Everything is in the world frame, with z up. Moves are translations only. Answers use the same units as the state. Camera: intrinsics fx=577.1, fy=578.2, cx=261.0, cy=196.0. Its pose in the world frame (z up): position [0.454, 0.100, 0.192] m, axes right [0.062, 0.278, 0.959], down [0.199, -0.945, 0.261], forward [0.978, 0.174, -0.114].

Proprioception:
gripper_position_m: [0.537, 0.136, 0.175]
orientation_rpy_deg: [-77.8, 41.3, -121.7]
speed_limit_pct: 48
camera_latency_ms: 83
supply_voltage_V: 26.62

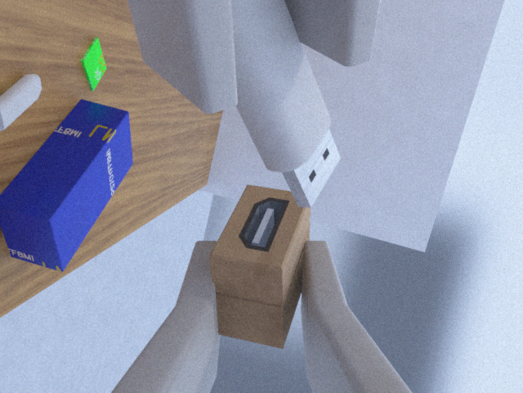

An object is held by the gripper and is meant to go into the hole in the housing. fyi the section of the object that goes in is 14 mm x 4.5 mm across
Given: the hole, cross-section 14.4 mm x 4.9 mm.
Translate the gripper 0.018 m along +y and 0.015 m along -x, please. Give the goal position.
[0.522, 0.154, 0.175]
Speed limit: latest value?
48%
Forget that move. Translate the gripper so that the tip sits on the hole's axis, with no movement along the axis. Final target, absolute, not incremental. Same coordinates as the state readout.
[0.539, 0.135, 0.164]
